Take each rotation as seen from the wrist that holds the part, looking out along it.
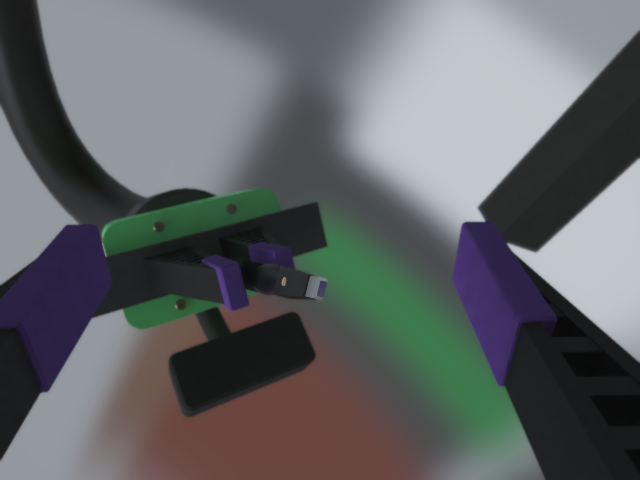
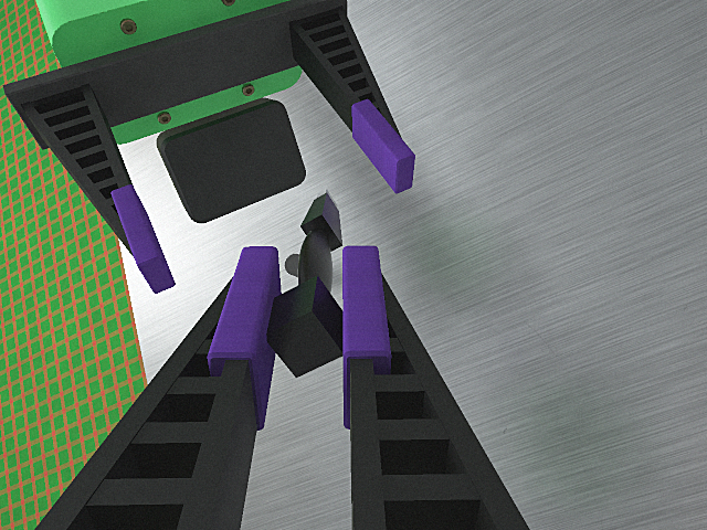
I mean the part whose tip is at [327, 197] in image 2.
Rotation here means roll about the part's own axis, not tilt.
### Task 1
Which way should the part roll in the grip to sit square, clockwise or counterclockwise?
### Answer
Clockwise
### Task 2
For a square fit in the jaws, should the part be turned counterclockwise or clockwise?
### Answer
Clockwise
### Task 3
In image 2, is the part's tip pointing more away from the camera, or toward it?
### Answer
Away
